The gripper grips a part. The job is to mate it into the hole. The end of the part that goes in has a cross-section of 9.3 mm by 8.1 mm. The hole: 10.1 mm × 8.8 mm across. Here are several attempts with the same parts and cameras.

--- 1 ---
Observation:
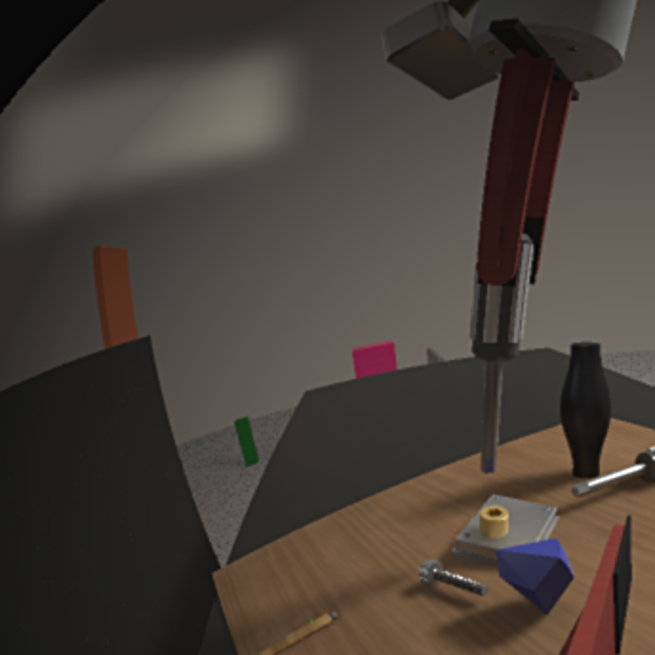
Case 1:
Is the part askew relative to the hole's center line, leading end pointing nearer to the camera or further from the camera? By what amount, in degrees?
0°
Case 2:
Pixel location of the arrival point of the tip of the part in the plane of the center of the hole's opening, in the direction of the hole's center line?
(487, 511)

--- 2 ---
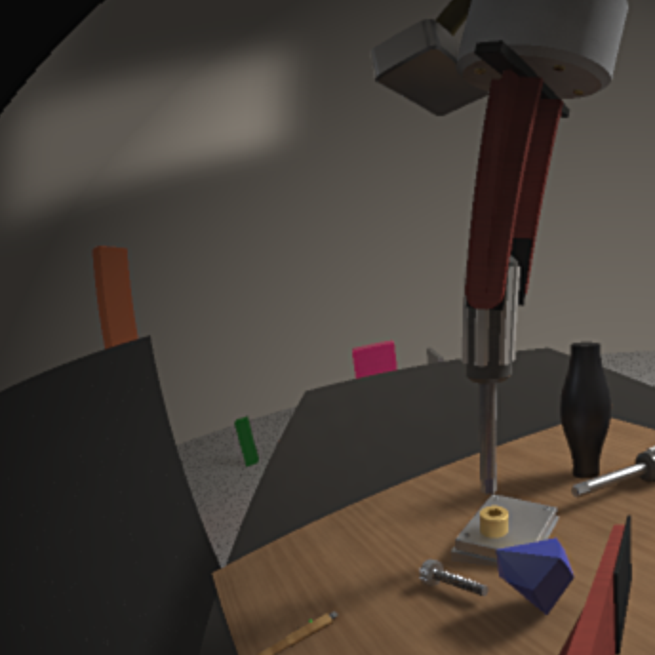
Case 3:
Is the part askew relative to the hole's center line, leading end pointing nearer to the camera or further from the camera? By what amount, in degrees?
1° nearer
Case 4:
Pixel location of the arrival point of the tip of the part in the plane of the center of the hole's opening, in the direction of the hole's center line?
(488, 513)
